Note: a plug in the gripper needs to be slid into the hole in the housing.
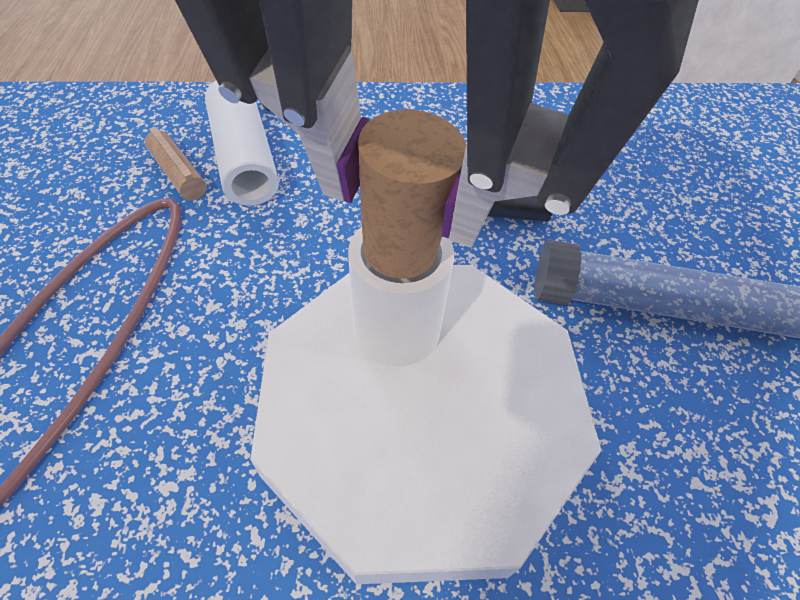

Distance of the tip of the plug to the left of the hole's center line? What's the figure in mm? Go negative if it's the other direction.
+0.5
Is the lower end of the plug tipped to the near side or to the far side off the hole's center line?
Far side
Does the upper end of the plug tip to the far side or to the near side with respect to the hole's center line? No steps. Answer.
Near side
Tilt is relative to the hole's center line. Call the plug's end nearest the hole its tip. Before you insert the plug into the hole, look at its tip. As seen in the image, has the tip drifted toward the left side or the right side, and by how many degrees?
The left side, 2 degrees
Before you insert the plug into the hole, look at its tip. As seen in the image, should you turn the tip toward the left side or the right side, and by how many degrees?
The right side, 2 degrees
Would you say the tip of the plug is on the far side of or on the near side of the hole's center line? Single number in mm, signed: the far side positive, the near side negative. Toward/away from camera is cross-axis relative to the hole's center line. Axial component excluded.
-1.3
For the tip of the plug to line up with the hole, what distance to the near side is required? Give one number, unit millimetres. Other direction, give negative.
-1.3
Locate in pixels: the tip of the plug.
[400, 248]
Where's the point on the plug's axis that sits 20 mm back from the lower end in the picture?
[405, 202]
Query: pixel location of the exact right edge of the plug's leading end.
[436, 251]
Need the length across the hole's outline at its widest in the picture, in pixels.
82 px
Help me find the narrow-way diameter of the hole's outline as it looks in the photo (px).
61 px
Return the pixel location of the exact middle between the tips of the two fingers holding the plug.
[406, 197]
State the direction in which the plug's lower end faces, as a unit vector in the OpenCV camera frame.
[-0.09, 0.55, 0.83]
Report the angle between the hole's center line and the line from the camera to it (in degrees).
42 deg
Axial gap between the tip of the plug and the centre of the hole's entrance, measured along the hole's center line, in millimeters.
2.8 mm
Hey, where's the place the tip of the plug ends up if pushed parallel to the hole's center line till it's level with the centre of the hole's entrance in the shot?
[399, 254]
